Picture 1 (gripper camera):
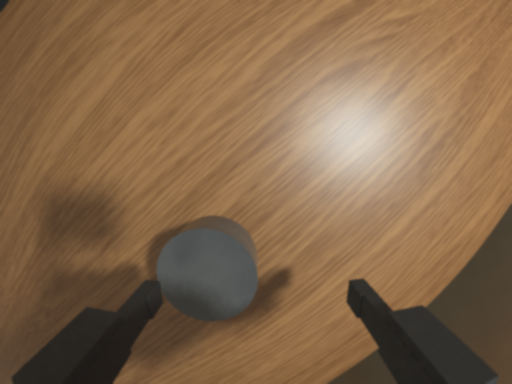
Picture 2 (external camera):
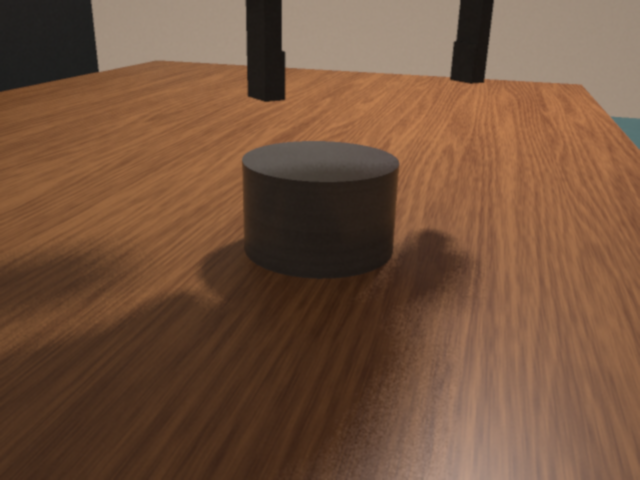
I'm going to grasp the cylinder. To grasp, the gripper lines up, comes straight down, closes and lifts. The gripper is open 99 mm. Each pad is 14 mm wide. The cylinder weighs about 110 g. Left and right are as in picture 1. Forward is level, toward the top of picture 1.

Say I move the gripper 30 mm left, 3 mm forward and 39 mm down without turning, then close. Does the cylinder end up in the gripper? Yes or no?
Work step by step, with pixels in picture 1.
Open fingertips: (139, 258) and (284, 262)
Their height above the table: 26 mm
Way in: clear.
The fingers overlap it by 13 mm from their tips.
Width at the pads: 63 mm
Once gripped, the pads press on it head-on.
Weight: about 110 g
Center of mass: (210, 266), 6 mm horizontally from the middle of where it's gripped
The pads can hold that.
Answer: Yes

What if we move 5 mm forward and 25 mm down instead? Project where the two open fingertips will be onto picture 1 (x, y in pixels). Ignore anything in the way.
(174, 266) and (335, 265)

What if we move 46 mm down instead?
(183, 261) and (326, 260)
